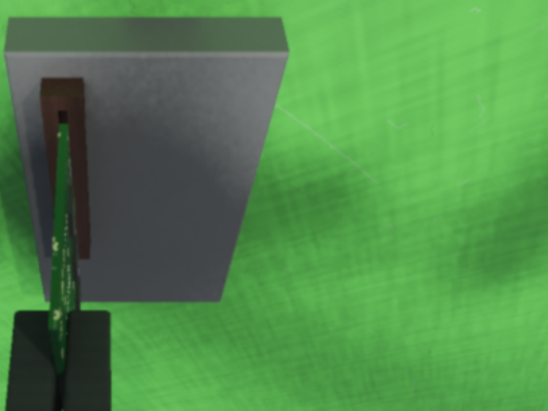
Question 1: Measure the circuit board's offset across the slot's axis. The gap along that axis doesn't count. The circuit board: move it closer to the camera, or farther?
Farther
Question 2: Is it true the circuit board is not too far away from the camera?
Yes
